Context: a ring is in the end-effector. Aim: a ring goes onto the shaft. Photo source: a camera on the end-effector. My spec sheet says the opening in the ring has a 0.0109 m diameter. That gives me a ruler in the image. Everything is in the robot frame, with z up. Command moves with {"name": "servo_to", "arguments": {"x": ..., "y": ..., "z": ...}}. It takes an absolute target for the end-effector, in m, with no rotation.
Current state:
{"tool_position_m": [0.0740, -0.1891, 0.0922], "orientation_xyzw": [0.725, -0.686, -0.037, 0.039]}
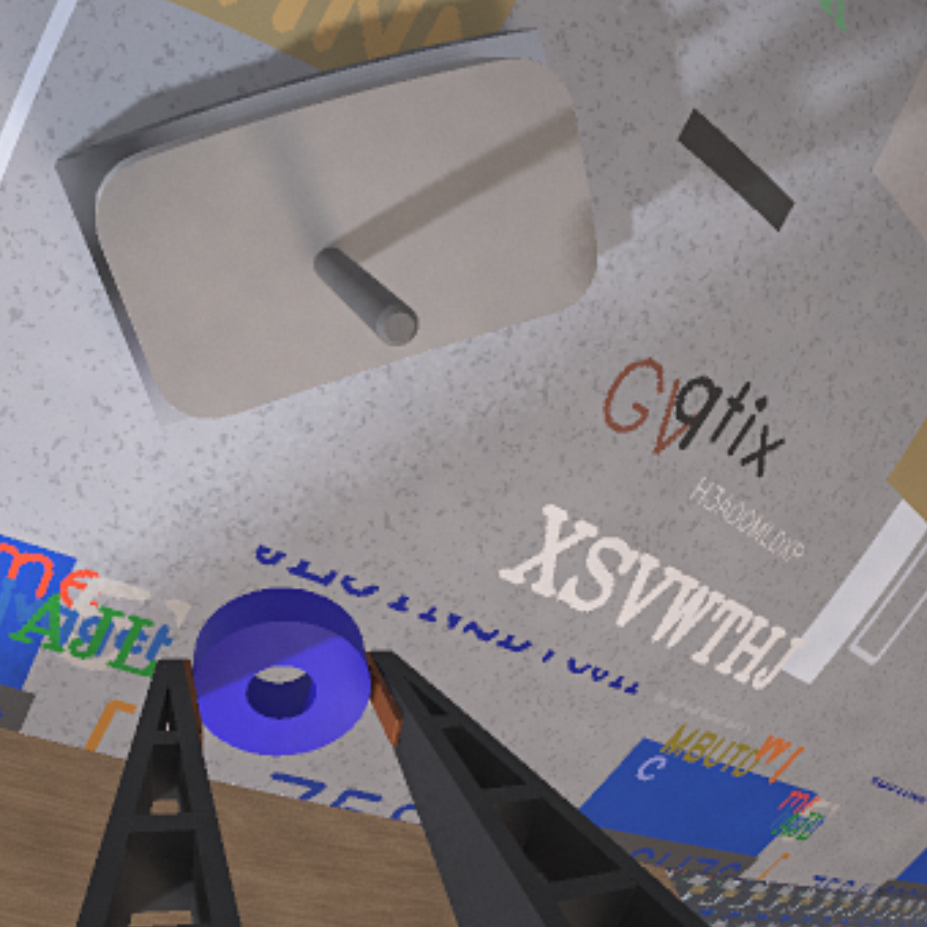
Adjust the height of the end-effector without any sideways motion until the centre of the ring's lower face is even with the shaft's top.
{"name": "servo_to", "arguments": {"x": 0.0740, "y": -0.1891, "z": 0.0749}}
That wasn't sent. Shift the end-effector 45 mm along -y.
{"name": "servo_to", "arguments": {"x": 0.0740, "y": -0.2341, "z": 0.0922}}
